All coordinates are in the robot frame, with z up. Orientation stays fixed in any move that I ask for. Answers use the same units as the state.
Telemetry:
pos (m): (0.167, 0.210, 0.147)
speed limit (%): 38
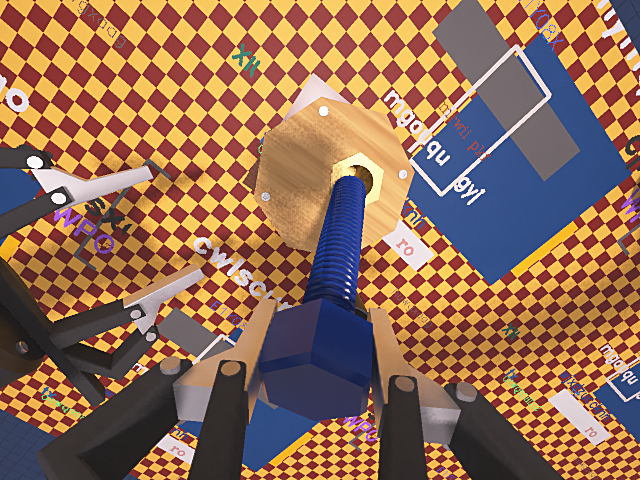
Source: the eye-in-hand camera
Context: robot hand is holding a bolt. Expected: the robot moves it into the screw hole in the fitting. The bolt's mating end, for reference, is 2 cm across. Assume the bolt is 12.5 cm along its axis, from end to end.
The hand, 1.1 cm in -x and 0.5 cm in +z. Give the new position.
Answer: (0.156, 0.210, 0.152)
